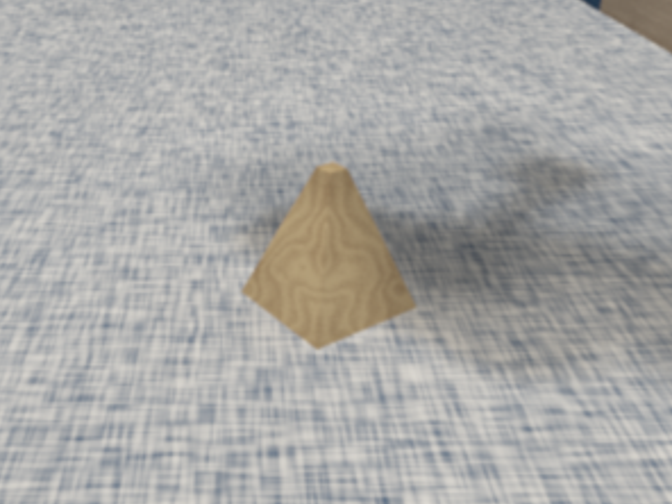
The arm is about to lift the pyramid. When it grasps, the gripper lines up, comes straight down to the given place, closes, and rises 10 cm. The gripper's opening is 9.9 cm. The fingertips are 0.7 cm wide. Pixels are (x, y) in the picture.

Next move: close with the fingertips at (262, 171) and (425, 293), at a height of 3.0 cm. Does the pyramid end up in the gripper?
Yes
